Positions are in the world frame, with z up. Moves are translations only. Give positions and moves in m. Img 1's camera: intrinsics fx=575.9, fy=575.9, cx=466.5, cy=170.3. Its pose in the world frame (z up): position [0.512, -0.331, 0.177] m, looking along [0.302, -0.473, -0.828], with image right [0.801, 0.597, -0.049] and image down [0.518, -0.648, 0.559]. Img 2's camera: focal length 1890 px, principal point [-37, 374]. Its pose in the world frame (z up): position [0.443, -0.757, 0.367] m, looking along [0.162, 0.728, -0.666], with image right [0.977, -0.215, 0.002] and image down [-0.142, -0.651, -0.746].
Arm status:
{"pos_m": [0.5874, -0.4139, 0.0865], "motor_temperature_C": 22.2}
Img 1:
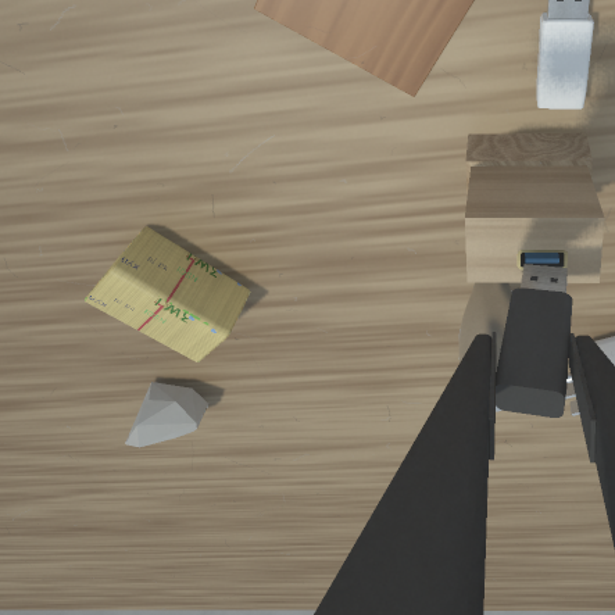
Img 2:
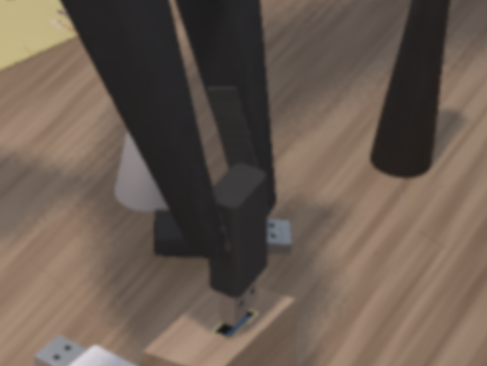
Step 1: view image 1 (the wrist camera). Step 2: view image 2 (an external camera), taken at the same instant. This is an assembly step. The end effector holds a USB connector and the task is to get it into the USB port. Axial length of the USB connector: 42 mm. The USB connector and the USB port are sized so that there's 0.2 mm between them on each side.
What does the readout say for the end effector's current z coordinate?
0.0865 m
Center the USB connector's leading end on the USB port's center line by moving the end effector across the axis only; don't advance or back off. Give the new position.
[0.5861, -0.4134, 0.0863]
